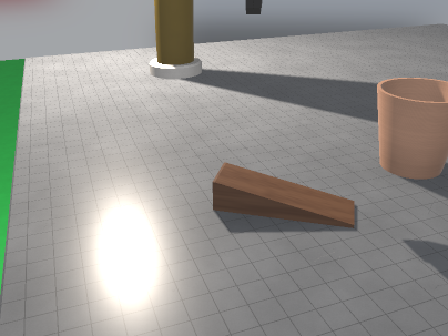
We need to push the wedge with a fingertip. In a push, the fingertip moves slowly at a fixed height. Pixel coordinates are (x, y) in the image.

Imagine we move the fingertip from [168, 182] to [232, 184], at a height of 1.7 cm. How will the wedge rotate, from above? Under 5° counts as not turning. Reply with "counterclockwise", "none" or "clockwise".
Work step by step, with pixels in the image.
In the image, it goes mostly right.
The center of mass is at [266, 195]. Projected to the push's height, it's at [266, 187].
The push's line passes through the center of mass.
Pushing right, through the center of mass, slides it with almost no turn.
Answer: none
